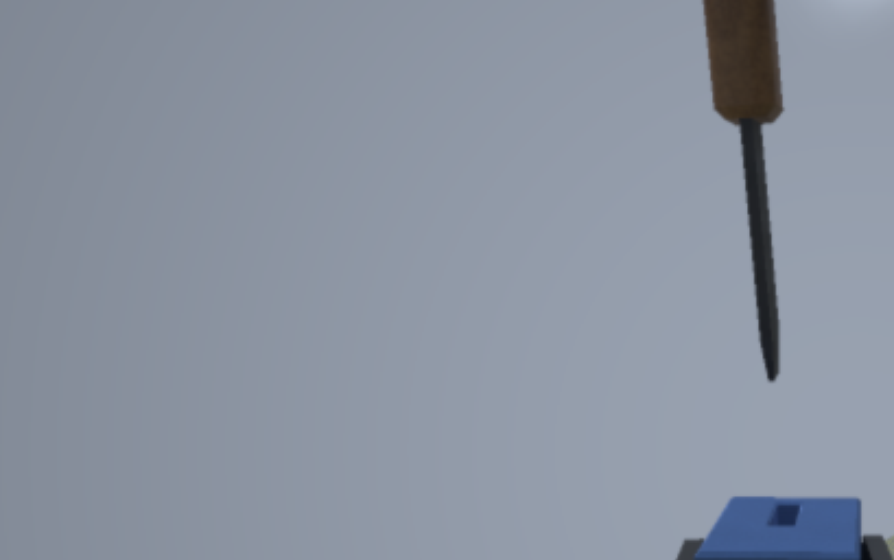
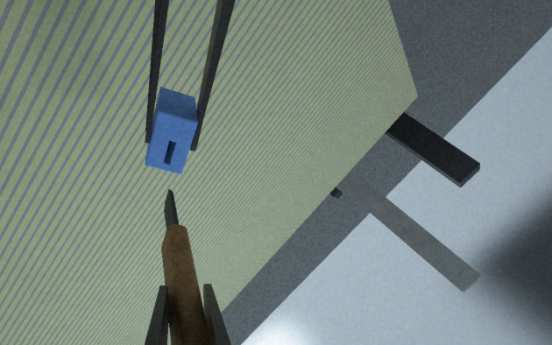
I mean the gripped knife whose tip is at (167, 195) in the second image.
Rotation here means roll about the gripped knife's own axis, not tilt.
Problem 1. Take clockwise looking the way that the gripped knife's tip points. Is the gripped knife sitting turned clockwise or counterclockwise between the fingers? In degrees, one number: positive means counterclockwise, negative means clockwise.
-17
